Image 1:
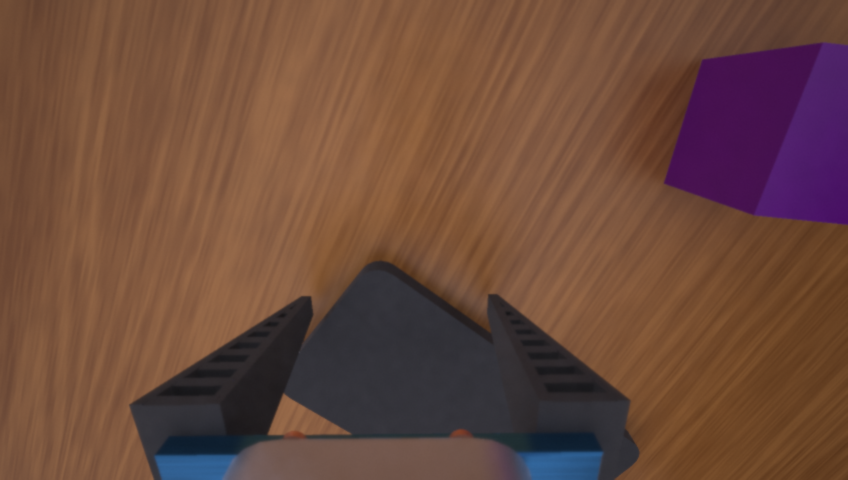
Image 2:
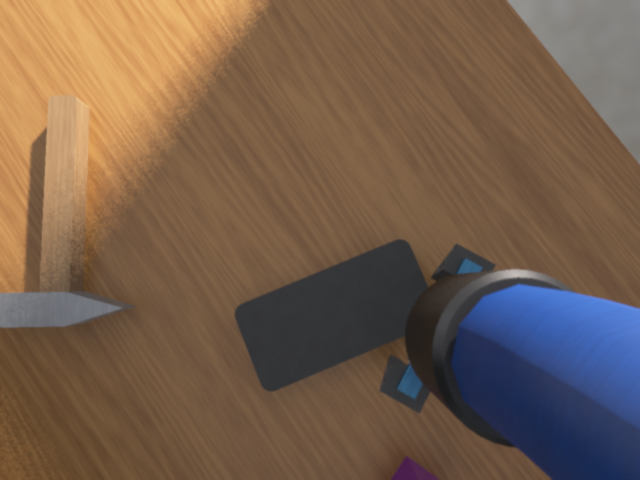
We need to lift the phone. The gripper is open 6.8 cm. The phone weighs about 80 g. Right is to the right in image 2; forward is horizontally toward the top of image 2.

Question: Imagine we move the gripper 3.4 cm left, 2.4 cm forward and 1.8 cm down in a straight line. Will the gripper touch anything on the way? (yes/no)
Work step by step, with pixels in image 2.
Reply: Path of the gripper's tip: (415, 318) to (369, 287)
Height above the table: 0.7 cm to -1.0 cm
After 0.9 cm, a finger hits the phone at (421, 271).
Answer: yes
